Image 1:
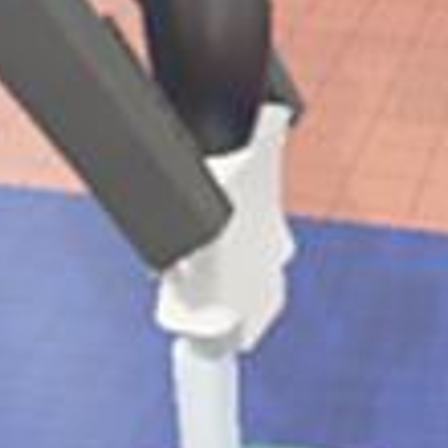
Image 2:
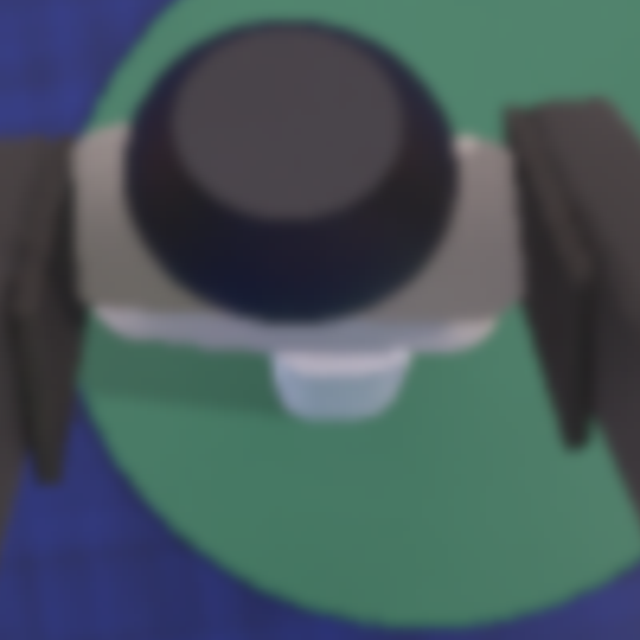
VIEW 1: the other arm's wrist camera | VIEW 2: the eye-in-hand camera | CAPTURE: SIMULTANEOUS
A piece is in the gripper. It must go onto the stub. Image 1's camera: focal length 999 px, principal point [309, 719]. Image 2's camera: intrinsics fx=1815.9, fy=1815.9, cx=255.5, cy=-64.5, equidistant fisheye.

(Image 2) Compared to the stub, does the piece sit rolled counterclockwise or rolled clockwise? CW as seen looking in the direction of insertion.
clockwise
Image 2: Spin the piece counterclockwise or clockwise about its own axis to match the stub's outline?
counterclockwise
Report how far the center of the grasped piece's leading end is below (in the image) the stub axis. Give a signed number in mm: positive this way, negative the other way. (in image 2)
-5
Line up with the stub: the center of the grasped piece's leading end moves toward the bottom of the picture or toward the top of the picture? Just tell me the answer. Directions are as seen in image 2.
down
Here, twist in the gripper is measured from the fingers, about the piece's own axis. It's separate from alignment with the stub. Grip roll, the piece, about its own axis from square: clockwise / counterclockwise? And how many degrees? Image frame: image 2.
clockwise, 6°
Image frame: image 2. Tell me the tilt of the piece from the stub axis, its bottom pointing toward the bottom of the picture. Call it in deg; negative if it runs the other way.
-3
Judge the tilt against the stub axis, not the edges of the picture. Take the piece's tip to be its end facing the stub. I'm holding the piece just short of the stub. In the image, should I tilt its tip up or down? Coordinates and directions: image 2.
Down
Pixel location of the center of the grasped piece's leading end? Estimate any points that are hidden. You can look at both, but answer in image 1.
[231, 320]
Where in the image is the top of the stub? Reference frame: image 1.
[204, 343]
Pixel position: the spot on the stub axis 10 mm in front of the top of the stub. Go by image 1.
[201, 301]
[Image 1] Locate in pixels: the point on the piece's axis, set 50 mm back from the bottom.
[211, 71]
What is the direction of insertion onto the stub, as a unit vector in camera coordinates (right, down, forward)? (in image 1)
[-0.03, 0.62, 0.78]
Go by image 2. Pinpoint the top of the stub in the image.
[343, 322]
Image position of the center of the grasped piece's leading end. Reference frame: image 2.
[297, 276]
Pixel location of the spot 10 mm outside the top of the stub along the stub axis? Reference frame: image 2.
[344, 309]
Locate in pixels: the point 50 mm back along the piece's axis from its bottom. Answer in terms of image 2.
[292, 201]
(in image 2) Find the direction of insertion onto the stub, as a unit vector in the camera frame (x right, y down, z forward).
[0.03, 0.35, 0.93]
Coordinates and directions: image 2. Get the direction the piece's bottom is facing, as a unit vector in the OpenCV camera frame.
[0.03, 0.31, 0.95]
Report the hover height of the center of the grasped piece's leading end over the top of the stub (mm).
4 mm
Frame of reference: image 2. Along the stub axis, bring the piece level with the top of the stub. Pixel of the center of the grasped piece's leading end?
[297, 282]
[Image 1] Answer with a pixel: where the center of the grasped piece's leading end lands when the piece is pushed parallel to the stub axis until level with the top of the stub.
[231, 335]
